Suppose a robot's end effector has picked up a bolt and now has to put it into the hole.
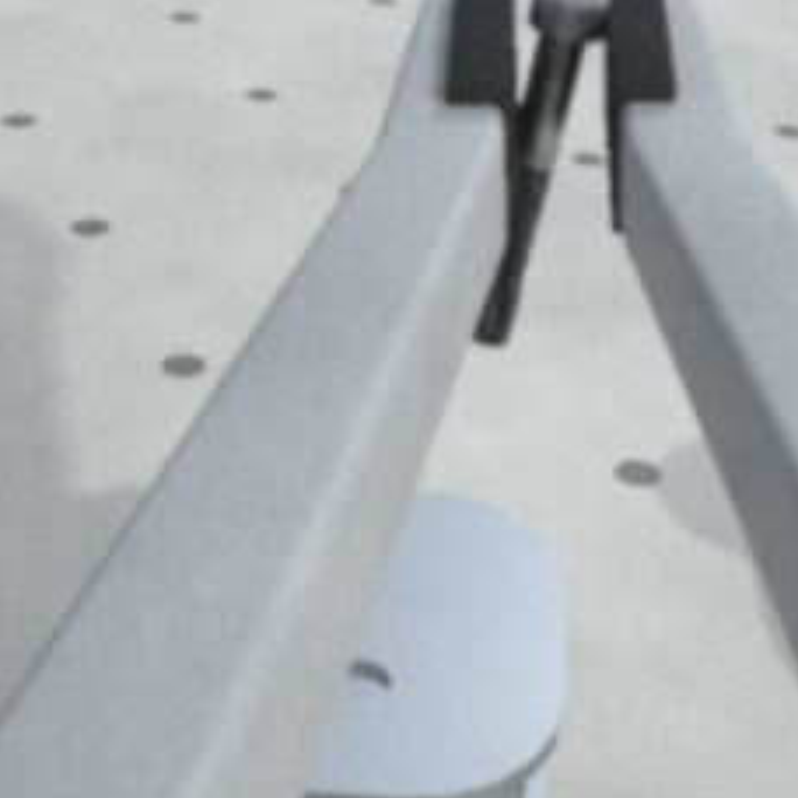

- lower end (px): (487, 336)
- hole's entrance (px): (359, 680)
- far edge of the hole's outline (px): (361, 660)
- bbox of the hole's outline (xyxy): [328, 660, 390, 701]
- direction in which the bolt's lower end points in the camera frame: [-0.23, 0.92, 0.31]
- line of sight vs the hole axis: 51 degrees
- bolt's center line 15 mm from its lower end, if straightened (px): (502, 170)
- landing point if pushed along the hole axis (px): (458, 644)
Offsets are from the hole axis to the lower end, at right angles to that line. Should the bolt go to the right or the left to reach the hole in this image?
The left
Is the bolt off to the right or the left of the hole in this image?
The right
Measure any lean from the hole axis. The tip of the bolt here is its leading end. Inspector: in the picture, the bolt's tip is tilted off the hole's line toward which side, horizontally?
Left
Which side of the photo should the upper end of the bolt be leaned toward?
The left.
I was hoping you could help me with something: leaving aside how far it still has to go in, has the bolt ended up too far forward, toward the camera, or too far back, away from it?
back
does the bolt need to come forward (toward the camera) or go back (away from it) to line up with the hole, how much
forward, 5.5 mm
